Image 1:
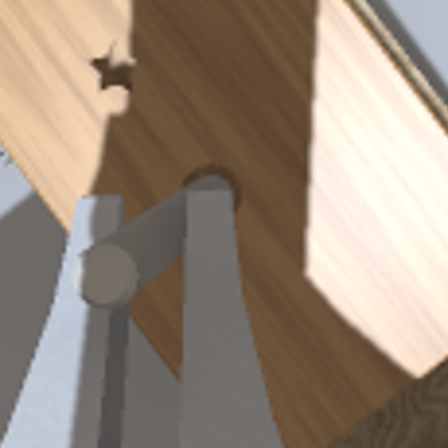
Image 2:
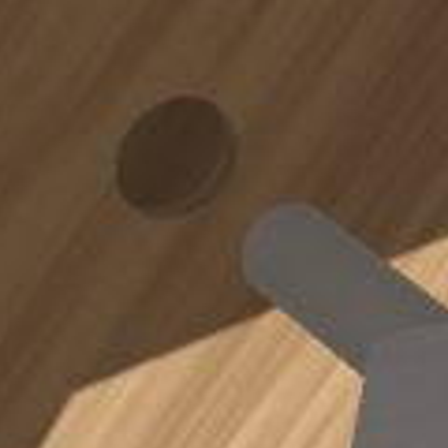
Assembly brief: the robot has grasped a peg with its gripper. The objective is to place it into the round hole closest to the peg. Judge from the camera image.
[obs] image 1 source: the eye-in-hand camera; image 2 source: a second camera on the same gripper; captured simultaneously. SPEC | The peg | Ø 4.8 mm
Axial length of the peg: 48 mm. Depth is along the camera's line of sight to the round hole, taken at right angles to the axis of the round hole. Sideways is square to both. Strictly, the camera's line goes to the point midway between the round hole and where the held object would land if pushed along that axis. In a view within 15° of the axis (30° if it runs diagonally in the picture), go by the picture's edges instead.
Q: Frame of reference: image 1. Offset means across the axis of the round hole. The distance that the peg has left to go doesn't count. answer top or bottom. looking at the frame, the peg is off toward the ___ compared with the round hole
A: top
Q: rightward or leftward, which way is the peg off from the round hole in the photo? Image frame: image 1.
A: rightward
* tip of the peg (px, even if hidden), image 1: (212, 198)
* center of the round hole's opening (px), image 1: (210, 195)
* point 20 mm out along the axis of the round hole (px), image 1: (194, 219)
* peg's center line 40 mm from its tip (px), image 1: (128, 259)
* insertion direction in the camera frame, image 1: [0.05, 0.01, 1.00]
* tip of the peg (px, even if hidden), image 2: (282, 245)
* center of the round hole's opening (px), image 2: (176, 158)
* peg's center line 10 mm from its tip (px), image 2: (372, 316)
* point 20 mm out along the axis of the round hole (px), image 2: (354, 322)
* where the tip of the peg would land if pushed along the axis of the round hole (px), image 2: (196, 166)
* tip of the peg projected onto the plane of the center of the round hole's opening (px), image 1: (219, 187)
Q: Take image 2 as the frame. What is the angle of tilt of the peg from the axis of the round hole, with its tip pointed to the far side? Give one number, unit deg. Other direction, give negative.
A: 4
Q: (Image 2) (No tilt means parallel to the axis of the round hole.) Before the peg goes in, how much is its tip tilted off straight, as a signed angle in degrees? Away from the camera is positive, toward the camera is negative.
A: +4°
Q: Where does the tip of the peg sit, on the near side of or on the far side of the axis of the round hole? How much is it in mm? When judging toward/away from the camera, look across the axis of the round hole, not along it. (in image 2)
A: far side, 1.2 mm
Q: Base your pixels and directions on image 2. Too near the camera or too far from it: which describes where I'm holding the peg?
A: Too far from it.
